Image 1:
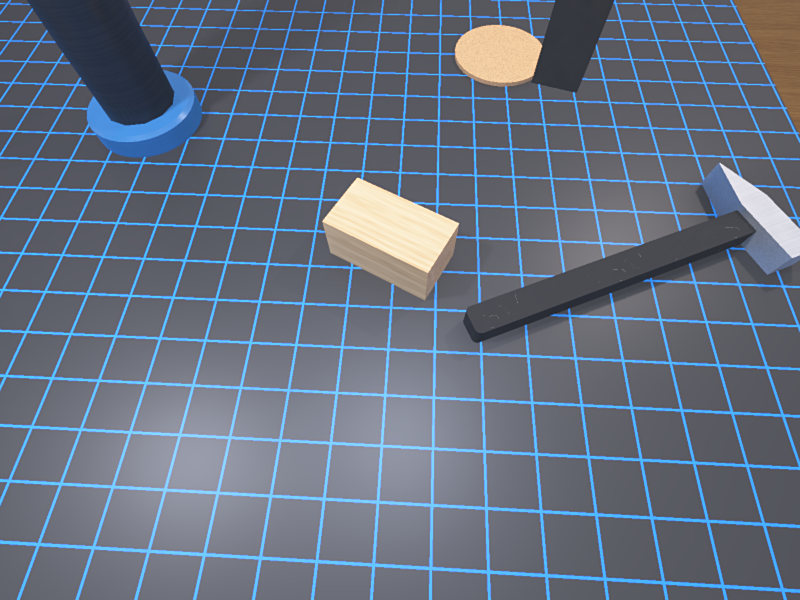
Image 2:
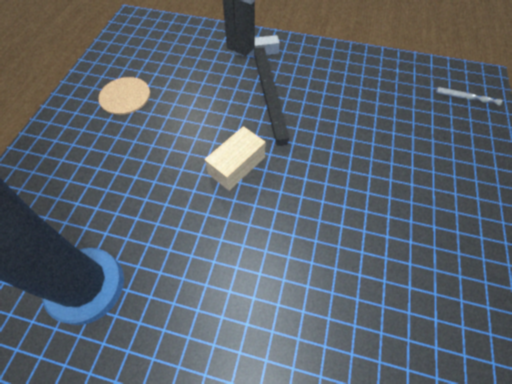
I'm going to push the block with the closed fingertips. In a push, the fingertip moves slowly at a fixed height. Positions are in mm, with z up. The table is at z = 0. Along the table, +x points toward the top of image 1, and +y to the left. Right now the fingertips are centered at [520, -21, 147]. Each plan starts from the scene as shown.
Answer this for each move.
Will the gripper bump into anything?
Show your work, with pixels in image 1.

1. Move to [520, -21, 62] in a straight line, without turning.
Path of the gripper's tip: [559, 68] to [516, 192]
Height above the table: 147 mm to 62 mm
Nothing is in the way.
Answer: No.

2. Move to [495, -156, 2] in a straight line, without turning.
Path of the gripper's tip: [559, 68] to [686, 273]
Height above the table: 147 mm to 2 mm
After 180 mm, a finger hits the hammer at [669, 258].
Answer: Yes.

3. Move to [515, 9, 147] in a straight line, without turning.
Path of the gripper's tip: [559, 68] to [495, 75]
Height above the table: 147 mm to 147 mm
Nothing is in the way.
Answer: No.
